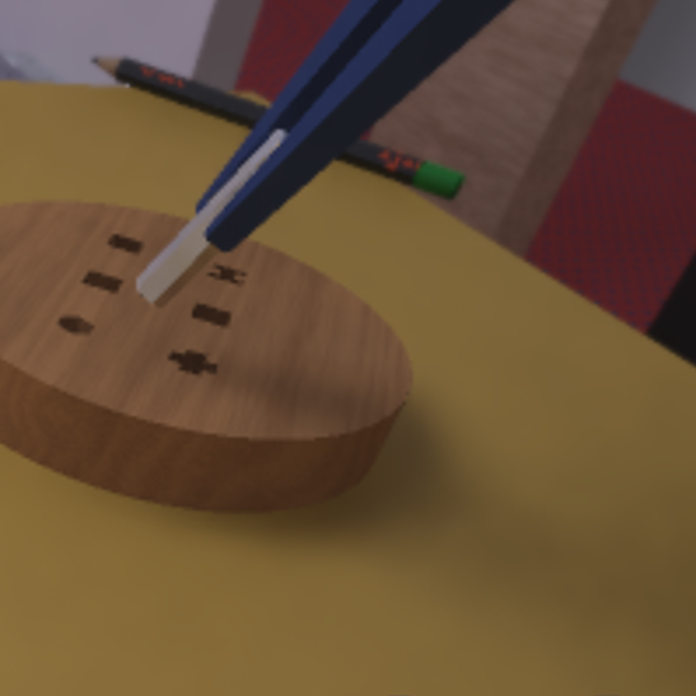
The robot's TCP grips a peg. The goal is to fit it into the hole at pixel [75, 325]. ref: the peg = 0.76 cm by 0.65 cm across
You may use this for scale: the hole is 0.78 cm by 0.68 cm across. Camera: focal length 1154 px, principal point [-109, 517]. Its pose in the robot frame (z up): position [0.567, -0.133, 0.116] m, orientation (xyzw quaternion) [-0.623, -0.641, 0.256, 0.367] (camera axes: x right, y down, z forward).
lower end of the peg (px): [148, 295]
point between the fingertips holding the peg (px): [208, 232]
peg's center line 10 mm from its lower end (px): [185, 256]
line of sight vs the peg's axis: 69°
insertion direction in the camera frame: [-0.15, 0.79, 0.60]
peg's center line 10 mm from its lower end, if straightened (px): [164, 245]
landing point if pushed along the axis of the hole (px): [133, 343]
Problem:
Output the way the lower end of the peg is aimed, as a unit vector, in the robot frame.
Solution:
[-0.14, -0.40, -0.90]
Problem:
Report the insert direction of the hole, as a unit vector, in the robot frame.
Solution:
[0.00, 0.00, -1.00]
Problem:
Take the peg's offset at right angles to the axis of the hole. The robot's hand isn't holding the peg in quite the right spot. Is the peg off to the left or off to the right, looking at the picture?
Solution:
It's off to the right.
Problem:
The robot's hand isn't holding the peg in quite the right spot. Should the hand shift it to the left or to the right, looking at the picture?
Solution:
It should shift it to the left.
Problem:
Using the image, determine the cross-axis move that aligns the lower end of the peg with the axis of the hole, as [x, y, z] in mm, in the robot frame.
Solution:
[-4.8, -10.6, 0.0]
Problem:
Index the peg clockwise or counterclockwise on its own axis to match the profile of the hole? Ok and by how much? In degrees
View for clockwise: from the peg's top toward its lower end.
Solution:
Can't tell exactly from this view: somewhere between 36° clockwise and 4° counterclockwise. A closer look or another angle would help.
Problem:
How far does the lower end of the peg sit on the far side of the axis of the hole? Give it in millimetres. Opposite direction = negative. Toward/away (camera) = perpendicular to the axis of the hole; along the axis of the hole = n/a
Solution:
-1.2
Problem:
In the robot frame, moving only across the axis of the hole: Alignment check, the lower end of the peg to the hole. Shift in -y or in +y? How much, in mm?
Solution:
10.6 mm -y
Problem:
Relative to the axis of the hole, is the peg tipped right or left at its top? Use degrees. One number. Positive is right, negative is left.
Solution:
+25
